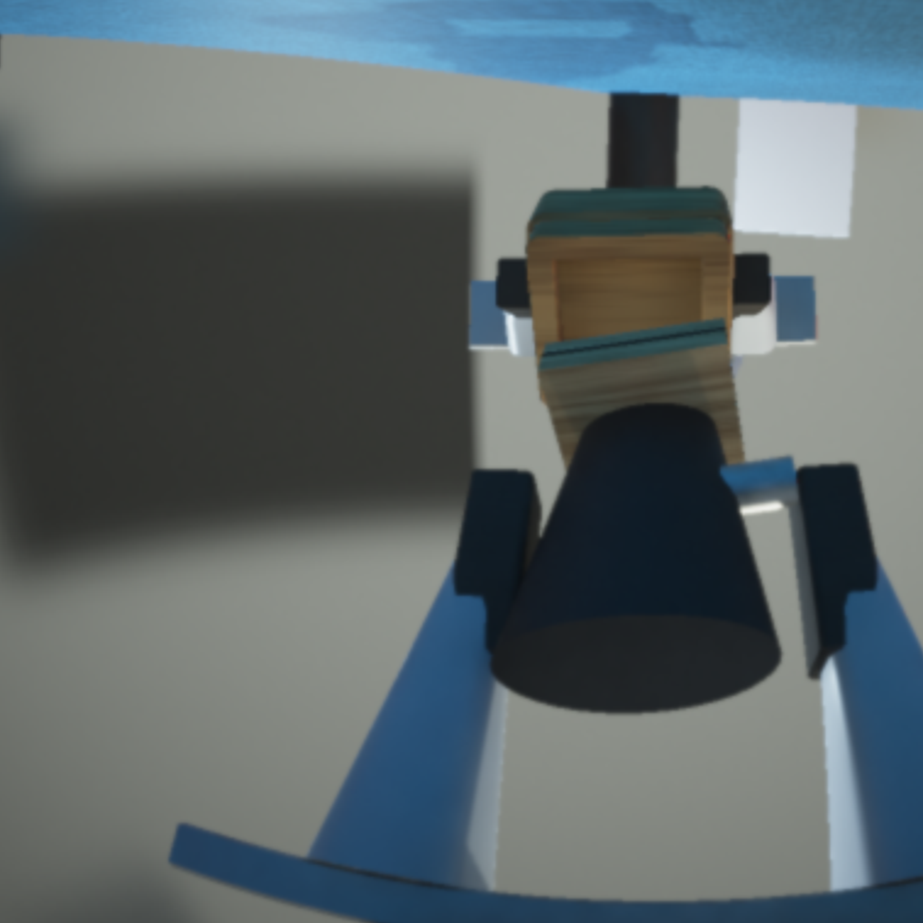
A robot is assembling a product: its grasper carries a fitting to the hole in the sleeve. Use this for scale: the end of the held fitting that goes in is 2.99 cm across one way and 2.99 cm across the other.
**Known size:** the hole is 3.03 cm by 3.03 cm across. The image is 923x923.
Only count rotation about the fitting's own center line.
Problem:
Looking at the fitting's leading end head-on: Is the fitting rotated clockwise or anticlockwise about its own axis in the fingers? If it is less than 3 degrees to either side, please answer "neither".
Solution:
Clockwise

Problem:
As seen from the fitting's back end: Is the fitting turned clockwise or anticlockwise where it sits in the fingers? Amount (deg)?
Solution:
Anticlockwise, 9 degrees

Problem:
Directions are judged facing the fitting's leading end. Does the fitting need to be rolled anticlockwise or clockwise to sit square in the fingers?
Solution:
Anticlockwise
